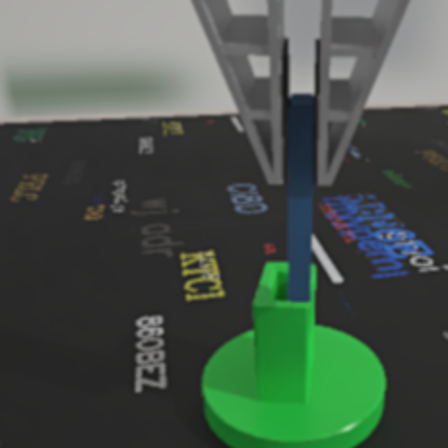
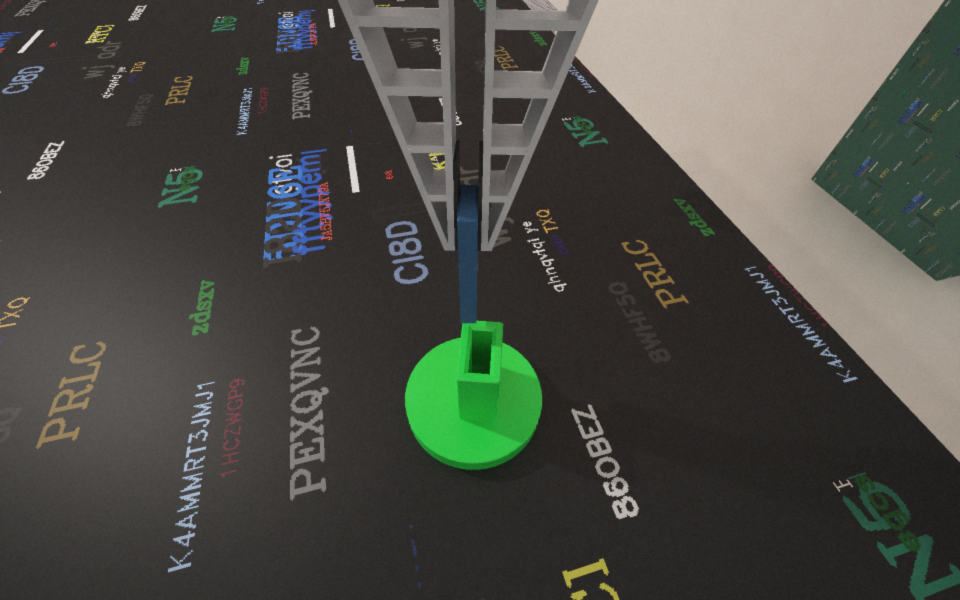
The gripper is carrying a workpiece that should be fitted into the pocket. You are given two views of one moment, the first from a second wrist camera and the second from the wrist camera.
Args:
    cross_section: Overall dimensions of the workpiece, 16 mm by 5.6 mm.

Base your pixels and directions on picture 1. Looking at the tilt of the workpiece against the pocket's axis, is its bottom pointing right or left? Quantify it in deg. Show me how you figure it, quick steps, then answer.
Bottom at (300, 287)
30 mm back along its center line: (301, 178)
If it were straight, that would be at (301, 178)
The difference has a component of 0.0 px right
At about 4.18 px/mm, that's 0.0 / 4.18 = 0.0 mm
Its tail end leans asin(0.0 / 30) = 0° that way
So: 0 degrees
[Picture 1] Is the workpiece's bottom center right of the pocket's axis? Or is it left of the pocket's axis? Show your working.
Bottom at (300, 287), pocket at (286, 282)
Gap along the axis ≈ 6.6 mm
Pushed straight in, it lands at (300, 309)
Its miss has a component of 14.3 px right
Scale that way ≈ 3.58 px/mm
Offset = 14.3 / 3.58 = 4.0 mm
So: right
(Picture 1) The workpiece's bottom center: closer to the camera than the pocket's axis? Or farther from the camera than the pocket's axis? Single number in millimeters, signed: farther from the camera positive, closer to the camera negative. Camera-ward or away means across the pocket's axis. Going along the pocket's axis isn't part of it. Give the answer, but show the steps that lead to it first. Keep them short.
Picture 1: bottom at (300, 287), pocket at (286, 282)
Picture 2: bottom at (469, 306), pocket at (480, 349)
Let g be the gap along the axis, d the offset away from picture 1's camera, and s the offset to the right in picture 1
s ≈ 4.0 mm
In picture 1 it looks -1.3 mm out along the axis: 0.87 g + 0.49 d - 0.01 s = -1.3
In picture 2 it looks 15.5 mm out along the axis: 0.52 g - 0.85 d - 0.05 s = 15.5
Solving: g = 6.7 mm, d = -14.4 mm
So: -14.4
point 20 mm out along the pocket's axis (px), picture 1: (285, 219)
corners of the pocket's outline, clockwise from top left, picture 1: (276, 267), (301, 268), (296, 299), (268, 298)
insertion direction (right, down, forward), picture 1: [-0.02, 0.90, 0.43]
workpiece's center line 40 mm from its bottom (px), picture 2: (468, 224)
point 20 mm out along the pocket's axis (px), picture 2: (481, 316)
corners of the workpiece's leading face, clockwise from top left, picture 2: (463, 291), (475, 291), (474, 323), (462, 323)
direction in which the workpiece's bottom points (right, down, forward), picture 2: [-0.02, 0.62, 0.78]
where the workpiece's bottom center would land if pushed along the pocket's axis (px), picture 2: (469, 317)
